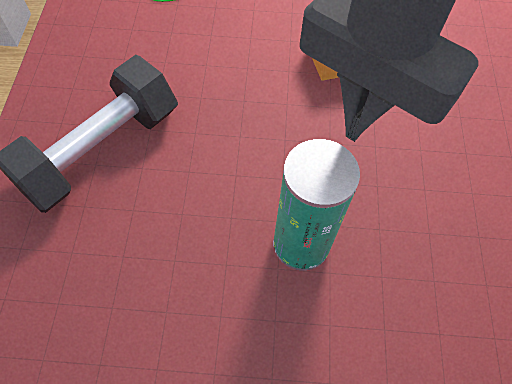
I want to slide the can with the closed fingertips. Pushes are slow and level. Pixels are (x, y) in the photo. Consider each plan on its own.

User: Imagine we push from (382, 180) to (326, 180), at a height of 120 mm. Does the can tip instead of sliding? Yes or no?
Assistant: Yes

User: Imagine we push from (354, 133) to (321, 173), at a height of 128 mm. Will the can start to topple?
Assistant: Yes
